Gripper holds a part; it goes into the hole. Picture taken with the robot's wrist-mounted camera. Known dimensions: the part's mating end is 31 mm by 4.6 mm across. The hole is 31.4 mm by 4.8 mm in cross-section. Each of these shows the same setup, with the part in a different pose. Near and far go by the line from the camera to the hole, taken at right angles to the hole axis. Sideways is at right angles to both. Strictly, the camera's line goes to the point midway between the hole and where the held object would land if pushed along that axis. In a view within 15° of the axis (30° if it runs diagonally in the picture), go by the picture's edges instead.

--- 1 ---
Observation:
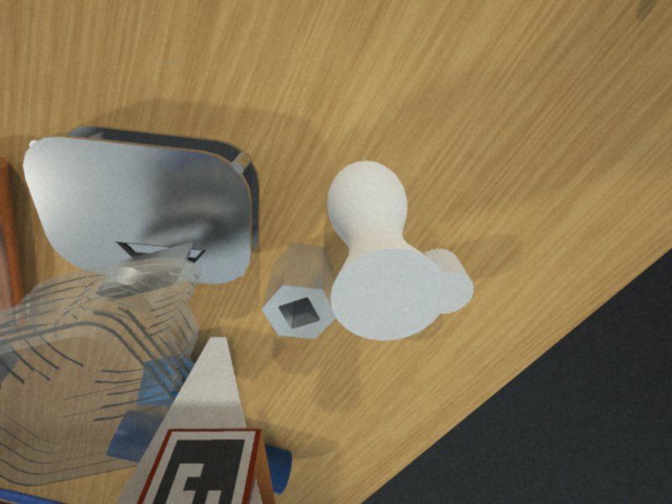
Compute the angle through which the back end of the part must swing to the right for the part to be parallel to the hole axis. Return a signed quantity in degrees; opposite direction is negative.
-4

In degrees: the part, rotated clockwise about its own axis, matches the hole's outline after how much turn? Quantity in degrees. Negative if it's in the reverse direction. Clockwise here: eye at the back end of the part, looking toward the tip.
21

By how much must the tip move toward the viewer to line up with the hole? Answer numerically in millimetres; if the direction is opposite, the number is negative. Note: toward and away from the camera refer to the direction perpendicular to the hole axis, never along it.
0

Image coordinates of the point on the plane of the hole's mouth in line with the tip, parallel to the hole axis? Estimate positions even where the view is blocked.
[162, 253]

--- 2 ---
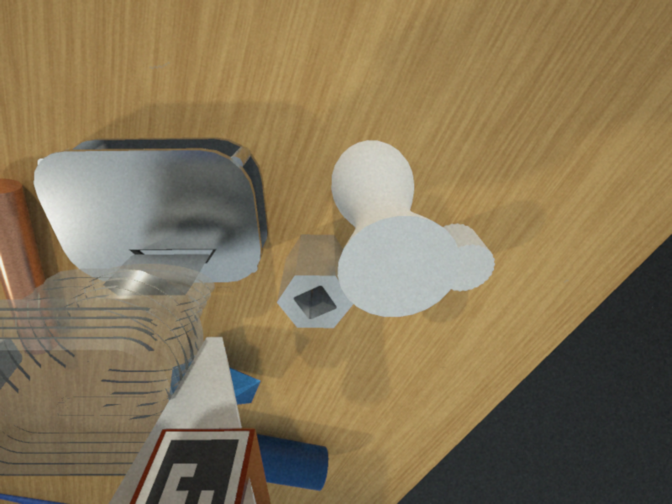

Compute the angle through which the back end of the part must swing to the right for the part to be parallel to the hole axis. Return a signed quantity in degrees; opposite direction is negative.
0

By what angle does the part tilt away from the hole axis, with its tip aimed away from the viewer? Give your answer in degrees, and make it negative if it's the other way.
0

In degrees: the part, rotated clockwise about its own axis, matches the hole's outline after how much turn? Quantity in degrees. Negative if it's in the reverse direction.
0

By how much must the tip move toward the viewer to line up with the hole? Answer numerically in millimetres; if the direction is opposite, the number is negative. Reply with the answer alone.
0

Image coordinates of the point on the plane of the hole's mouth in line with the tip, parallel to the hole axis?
[174, 256]

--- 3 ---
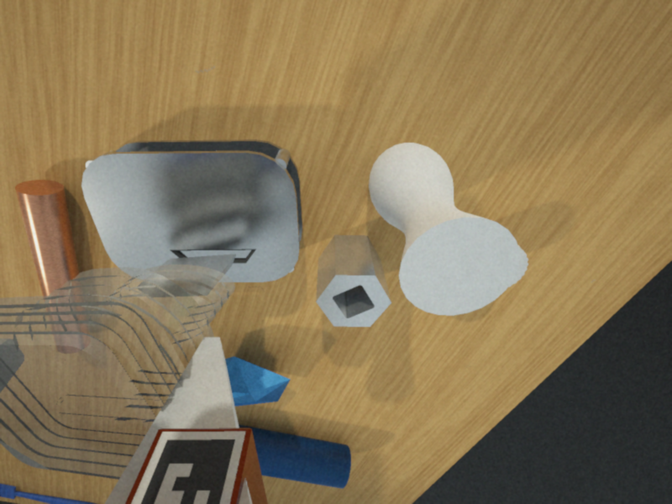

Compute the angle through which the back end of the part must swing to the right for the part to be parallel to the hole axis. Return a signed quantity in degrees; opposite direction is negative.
10

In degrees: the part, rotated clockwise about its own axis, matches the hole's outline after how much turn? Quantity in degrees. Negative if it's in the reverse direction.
10

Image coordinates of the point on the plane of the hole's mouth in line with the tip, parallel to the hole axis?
[208, 254]

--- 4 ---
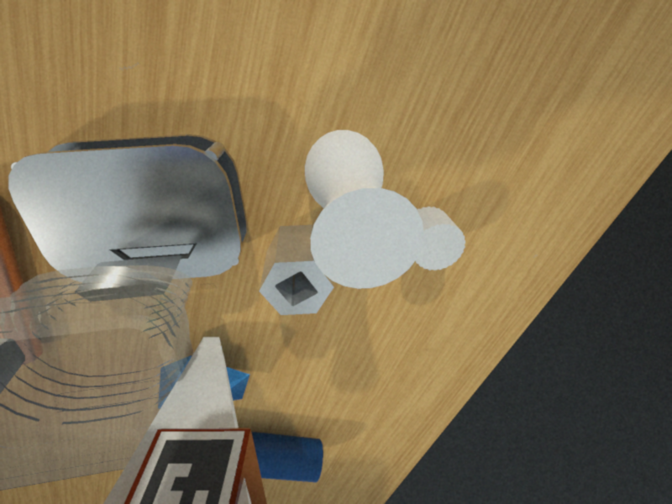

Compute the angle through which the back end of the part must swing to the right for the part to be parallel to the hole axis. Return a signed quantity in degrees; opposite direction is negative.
-4

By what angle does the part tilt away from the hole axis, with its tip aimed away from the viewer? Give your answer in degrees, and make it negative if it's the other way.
5

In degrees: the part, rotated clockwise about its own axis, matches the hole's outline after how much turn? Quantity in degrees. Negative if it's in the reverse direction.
-2

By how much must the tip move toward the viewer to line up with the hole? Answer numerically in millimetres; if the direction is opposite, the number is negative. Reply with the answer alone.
4

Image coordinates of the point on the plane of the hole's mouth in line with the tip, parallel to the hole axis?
[147, 257]

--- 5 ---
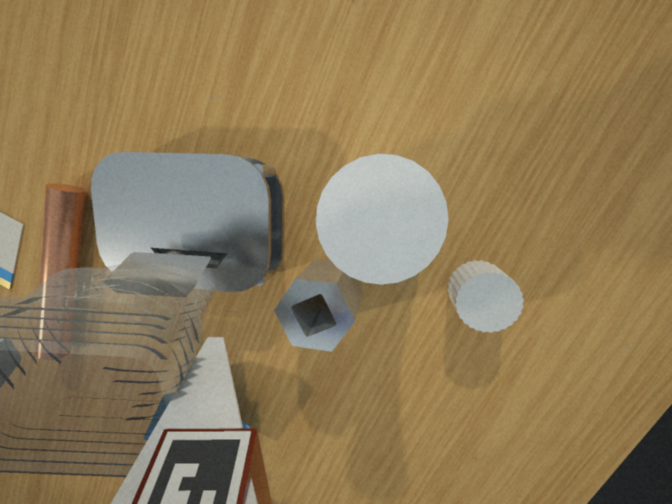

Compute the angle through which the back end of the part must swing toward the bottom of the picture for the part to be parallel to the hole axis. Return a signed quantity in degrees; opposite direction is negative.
-21

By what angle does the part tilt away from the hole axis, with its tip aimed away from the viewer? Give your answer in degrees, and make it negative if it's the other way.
3

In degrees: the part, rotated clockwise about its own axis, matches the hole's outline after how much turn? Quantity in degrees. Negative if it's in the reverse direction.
-4

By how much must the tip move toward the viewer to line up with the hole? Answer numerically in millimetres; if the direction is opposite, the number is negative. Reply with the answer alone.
2

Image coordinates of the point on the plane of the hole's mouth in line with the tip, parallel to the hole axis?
[183, 255]

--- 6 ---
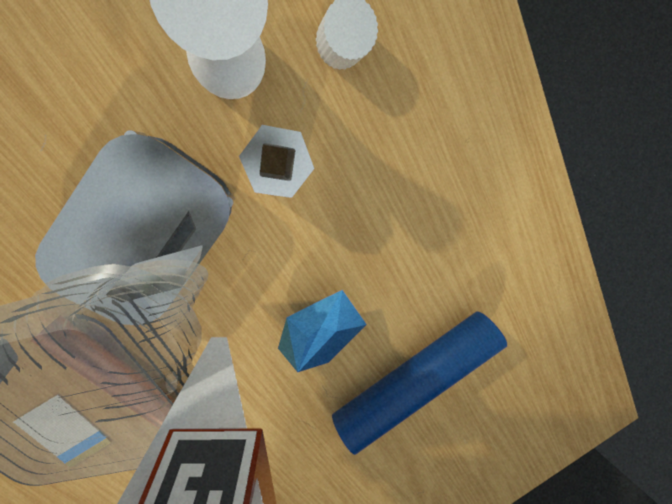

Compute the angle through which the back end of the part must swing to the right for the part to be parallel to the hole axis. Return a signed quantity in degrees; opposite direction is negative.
12

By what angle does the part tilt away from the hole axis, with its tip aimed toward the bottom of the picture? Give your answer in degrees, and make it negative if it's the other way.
-14

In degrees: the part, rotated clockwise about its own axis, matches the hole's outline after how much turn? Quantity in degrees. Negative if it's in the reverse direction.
-34

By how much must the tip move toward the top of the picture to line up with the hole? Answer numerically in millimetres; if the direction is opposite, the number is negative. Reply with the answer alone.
1

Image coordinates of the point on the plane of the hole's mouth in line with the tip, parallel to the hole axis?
[179, 248]

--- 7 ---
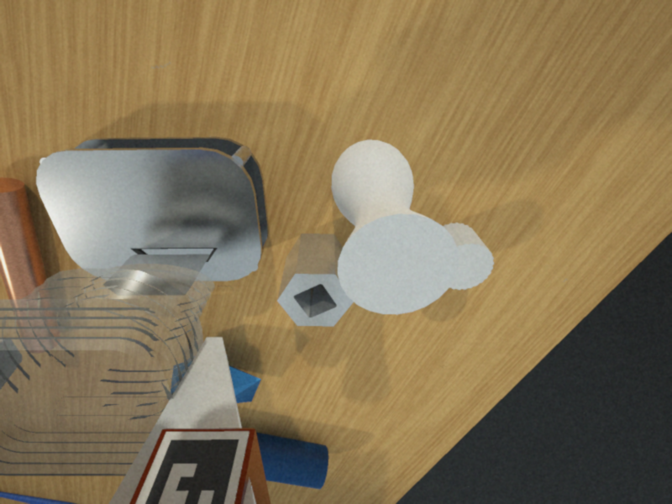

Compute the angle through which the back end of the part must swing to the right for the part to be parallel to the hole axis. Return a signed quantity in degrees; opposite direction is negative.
0

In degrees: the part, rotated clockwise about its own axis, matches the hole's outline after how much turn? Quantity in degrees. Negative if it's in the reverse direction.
0

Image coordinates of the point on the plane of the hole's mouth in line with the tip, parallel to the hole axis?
[175, 255]

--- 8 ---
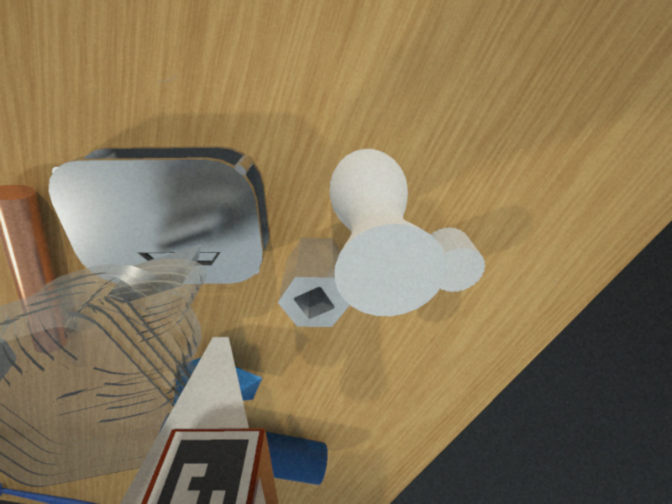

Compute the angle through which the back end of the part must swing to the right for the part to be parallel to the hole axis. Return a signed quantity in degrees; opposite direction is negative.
0

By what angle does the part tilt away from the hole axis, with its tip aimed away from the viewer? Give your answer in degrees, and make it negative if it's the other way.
0

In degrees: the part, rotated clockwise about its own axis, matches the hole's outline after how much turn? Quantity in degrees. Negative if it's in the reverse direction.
18

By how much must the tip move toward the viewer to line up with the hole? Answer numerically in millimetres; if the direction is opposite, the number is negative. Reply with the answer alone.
-4

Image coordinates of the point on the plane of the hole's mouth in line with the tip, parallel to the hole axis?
[178, 249]
